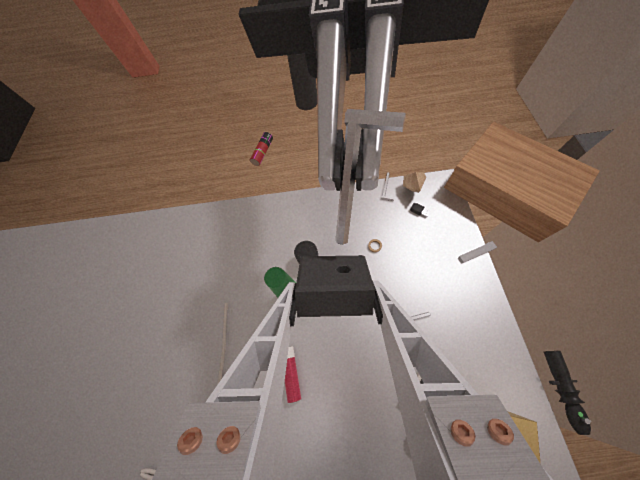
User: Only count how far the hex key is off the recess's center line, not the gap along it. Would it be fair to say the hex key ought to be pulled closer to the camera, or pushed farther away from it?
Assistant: pulled
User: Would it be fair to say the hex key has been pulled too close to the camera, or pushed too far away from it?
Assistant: pushed
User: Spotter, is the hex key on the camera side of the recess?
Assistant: No
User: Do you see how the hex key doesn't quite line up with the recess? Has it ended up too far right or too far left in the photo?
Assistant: It's ended up too far left.
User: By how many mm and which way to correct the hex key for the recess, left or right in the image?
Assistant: 1.2 mm right
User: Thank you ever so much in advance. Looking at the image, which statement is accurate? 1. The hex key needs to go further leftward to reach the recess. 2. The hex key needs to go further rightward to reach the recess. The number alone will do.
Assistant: 2
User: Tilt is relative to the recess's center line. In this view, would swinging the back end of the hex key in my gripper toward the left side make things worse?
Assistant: No
